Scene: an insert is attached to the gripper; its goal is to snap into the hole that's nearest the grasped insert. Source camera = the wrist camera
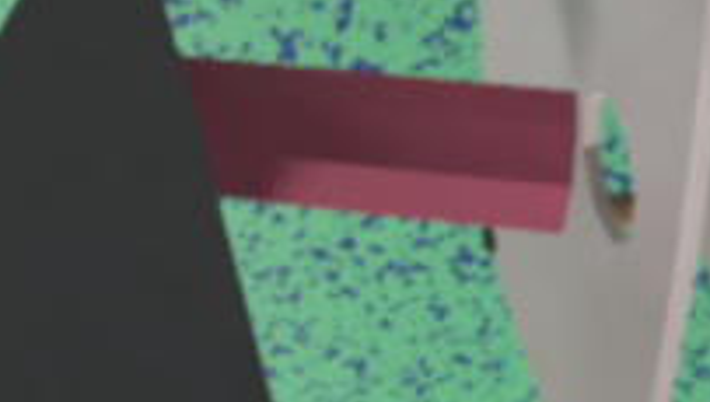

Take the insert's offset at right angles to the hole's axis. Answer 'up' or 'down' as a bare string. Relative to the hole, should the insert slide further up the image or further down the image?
down

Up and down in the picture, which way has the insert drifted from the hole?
Up

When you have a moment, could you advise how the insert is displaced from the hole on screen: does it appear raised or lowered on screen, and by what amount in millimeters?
Raised, 1 mm

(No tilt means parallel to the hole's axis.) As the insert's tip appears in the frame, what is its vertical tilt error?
Tip tilted down

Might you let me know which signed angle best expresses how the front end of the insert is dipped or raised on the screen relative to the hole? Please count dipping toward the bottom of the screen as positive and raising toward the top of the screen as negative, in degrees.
+16°

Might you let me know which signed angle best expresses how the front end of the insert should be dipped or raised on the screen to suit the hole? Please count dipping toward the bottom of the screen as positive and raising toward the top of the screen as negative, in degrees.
-16°

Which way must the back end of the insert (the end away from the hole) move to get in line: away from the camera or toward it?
Toward it
